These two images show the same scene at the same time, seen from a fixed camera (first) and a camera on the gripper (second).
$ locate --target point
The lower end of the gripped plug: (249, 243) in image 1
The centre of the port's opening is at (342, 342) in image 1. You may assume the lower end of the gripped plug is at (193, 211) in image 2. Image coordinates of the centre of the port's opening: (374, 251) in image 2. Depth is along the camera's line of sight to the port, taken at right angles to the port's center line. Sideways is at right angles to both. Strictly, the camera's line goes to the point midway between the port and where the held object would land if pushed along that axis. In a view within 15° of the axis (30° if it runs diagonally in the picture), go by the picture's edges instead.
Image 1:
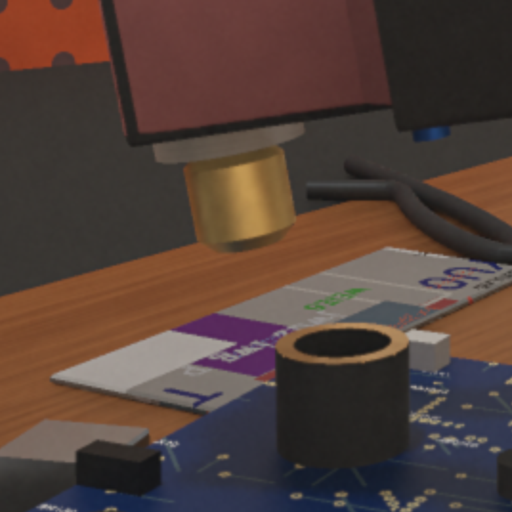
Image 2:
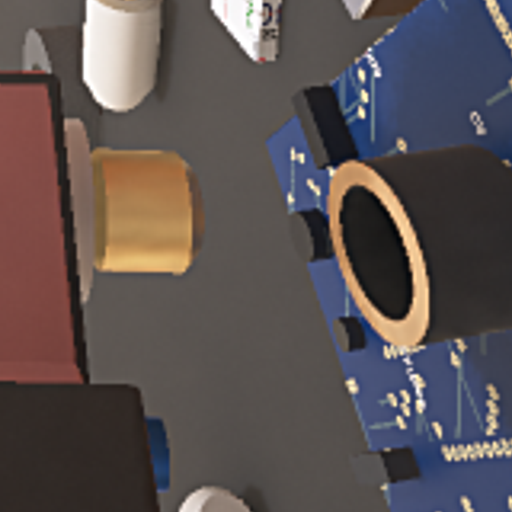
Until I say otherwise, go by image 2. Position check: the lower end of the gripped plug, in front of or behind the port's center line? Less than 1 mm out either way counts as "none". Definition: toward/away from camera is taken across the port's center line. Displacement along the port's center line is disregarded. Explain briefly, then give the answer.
Image 2: tip at (193, 211), port at (374, 251)
Image 1: tip at (249, 243), port at (342, 342)
Let g be the gap along the axis, d the offset away from image 2's camera, and s the offset downward in image 2
s ≈ -7.0 mm
In image 2 it looks 19.2 mm out along the axis: 0.88 g + 0.47 d + 0.01 s = 19.2
In image 1 it looks 14.0 mm out along the axis: 0.95 g - 0.23 d - 0.2 s = 14.0
Solving: g = 16.0 mm, d = 11.1 mm
So: behind
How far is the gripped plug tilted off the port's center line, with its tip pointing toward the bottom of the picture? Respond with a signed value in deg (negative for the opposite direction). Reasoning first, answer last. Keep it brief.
Tip at (193, 211)
10 mm back along its center line: (112, 208)
If it were straight, that would be at (115, 223)
The difference has a component of 14.6 px toward the top of the picture
At about 9.11 px/mm, that's 14.6 / 9.11 = 1.6 mm
Its back end leans asin(1.6 / 10) = 9° that way, so its tip points toward the bottom of the picture
So: +9
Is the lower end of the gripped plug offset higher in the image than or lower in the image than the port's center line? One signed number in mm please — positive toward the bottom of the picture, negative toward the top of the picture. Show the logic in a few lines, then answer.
Tip at (193, 211), port at (374, 251)
Gap along the axis ≈ 16.0 mm
Pushed straight in, it lands at (312, 193)
Its miss has a component of 67.3 px toward the top of the picture
Scale that way ≈ 9.57 px/mm
Offset = 67.3 / 9.57 = 7.0 mm
So: -7.0
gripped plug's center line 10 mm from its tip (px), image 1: (236, 173)
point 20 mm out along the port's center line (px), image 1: (341, 206)
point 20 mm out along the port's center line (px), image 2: (207, 278)
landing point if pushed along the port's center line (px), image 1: (251, 355)
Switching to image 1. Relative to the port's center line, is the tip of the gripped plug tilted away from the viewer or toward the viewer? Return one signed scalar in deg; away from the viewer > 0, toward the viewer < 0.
-3
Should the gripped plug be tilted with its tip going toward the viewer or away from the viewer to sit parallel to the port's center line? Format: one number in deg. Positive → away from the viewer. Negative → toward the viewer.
+3
